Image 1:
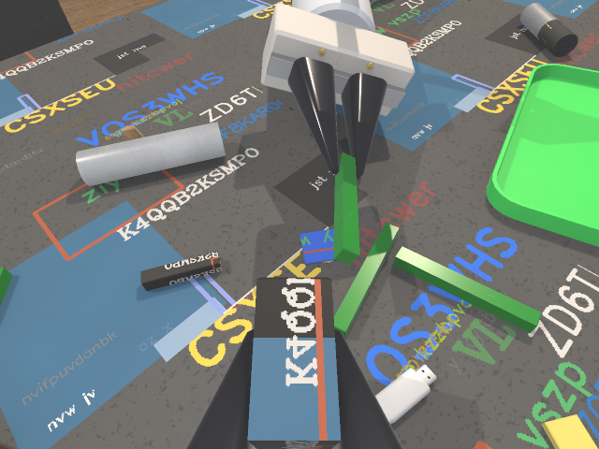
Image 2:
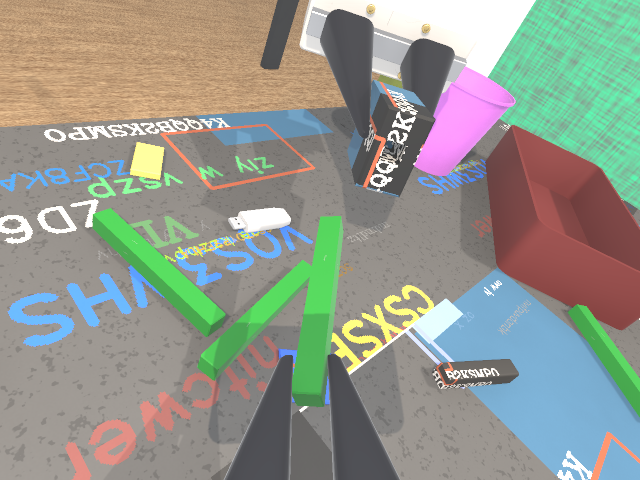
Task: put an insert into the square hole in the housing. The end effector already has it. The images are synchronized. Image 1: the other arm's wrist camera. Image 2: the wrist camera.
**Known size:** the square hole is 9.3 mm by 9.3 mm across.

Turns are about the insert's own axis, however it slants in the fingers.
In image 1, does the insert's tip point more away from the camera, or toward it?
Toward
